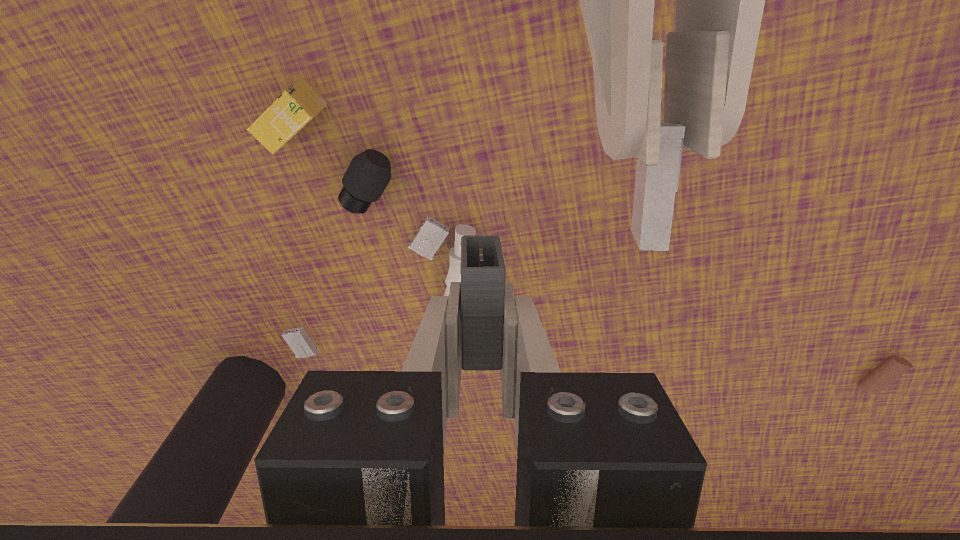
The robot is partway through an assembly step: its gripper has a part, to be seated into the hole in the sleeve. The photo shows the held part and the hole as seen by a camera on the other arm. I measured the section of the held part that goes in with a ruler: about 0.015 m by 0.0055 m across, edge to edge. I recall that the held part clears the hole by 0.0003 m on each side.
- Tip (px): (648, 241)
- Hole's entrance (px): (481, 250)
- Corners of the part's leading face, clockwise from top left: (630, 231), (656, 232), (668, 251), (639, 250)
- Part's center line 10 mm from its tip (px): (653, 193)
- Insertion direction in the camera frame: [-0.01, 0.90, 0.43]
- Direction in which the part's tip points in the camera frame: [0.01, 0.95, 0.32]
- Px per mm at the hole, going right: 4.8
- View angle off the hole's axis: 67.0 deg
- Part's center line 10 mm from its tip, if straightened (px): (655, 194)
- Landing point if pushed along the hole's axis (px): (647, 248)
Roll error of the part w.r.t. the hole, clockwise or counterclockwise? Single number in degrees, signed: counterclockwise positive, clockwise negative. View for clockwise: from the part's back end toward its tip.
-11.8
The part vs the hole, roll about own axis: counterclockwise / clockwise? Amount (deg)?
Clockwise, 11.8 deg
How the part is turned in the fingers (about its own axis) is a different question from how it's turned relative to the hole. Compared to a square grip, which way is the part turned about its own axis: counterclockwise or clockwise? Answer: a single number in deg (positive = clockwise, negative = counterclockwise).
11.1
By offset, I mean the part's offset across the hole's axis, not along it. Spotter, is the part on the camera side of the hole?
No
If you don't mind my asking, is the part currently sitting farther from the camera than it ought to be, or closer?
farther
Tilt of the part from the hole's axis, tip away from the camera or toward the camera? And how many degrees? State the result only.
Toward, 6.2 deg
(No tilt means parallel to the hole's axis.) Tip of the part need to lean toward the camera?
No
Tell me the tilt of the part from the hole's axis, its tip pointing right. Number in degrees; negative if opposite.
2.2
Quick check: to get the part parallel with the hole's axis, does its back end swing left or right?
Right
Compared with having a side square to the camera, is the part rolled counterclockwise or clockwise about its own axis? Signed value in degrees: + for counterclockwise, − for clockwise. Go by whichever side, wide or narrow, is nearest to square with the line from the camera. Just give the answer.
9.1
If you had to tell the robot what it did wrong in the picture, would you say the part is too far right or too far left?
I'd say it's too far right.
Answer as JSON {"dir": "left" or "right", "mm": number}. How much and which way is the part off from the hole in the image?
{"dir": "right", "mm": 34.0}
